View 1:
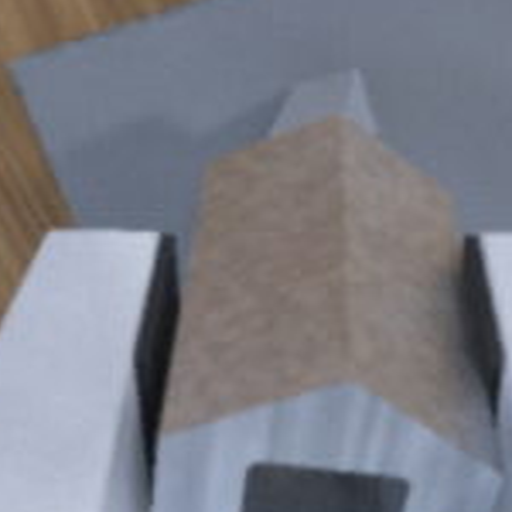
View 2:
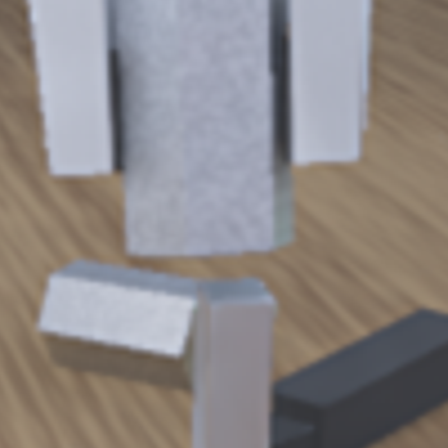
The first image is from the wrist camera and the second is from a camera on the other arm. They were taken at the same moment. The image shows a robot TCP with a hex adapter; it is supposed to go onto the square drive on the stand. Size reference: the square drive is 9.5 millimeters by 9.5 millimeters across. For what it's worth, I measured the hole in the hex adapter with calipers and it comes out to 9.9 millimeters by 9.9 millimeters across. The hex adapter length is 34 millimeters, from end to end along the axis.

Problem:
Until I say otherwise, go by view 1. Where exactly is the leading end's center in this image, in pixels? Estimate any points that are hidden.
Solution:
(319, 235)
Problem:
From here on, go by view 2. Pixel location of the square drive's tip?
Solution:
(235, 288)
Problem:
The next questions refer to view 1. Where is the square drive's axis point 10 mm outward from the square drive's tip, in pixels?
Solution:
(277, 285)
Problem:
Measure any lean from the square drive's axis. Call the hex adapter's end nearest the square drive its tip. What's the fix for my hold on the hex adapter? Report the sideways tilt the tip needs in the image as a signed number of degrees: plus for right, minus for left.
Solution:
8°
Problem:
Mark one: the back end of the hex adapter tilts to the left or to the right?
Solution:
right
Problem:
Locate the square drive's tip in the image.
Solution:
(290, 244)
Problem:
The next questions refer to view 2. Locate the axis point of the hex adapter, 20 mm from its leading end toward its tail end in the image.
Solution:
(206, 95)
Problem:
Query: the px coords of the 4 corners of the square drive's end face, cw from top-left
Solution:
(201, 281), (257, 277), (270, 296), (213, 299)
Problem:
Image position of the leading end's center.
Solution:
(211, 249)
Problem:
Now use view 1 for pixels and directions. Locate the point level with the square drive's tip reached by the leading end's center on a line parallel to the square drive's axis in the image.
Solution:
(325, 211)
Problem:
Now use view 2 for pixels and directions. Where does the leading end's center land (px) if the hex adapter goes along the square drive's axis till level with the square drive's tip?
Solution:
(209, 295)
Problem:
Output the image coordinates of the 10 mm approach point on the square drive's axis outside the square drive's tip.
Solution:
(238, 217)
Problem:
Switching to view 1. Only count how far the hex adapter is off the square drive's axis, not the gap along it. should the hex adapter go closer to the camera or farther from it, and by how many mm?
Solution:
farther from the camera, 4.1 mm
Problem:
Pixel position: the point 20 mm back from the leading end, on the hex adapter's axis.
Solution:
(319, 380)
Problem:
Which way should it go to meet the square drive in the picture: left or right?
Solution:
Left
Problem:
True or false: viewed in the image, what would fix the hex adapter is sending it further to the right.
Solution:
False
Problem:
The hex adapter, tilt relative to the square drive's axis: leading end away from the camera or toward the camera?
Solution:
Toward
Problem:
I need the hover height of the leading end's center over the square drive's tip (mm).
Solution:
6.4
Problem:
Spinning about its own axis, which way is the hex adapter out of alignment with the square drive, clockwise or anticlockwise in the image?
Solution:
It's out clockwise.
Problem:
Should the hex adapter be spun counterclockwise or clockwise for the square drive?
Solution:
Counterclockwise
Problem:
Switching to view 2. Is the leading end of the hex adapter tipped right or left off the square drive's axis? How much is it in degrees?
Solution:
4 degrees right
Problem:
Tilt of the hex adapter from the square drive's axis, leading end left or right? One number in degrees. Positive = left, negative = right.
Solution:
-4
